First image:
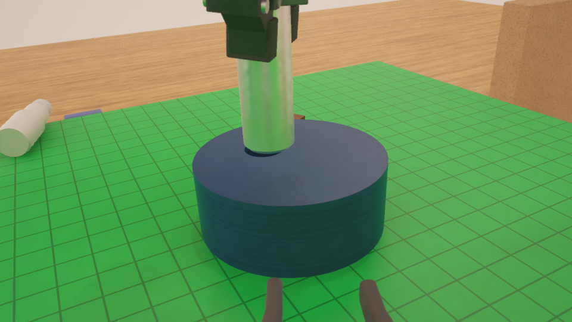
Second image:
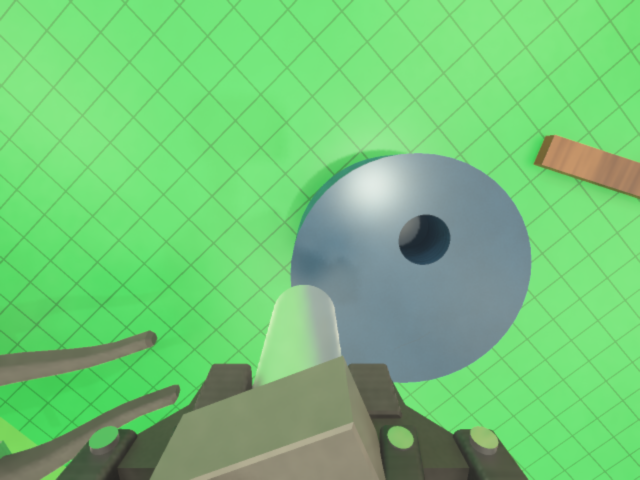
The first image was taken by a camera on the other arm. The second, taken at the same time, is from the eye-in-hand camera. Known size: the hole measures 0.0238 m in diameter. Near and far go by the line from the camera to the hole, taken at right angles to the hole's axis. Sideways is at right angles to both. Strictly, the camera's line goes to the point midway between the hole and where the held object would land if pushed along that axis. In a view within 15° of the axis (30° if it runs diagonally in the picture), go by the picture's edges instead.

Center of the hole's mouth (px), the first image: (264, 148)
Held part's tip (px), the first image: (269, 144)
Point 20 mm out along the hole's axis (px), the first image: (262, 117)
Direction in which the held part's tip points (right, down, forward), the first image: [0.04, 0.89, 0.44]
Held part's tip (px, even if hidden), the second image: (304, 311)
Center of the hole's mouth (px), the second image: (424, 240)
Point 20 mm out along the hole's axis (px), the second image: (440, 251)
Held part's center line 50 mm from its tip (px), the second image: (298, 404)
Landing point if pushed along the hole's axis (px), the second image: (306, 284)
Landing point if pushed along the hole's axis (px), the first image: (272, 197)
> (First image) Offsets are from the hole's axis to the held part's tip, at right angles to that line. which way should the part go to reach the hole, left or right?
left
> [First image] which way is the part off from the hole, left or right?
right
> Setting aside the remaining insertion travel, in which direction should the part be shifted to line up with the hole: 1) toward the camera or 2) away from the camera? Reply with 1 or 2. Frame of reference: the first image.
2
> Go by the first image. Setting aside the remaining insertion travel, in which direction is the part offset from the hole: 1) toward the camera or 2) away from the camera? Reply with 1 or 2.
1
